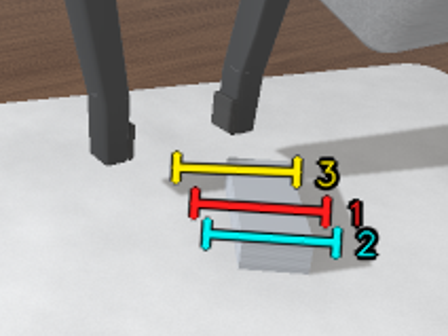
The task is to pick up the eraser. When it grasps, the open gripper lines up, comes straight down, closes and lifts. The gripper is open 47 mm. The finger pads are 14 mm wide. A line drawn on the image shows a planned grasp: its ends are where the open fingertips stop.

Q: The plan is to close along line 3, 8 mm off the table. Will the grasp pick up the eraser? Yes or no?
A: Yes
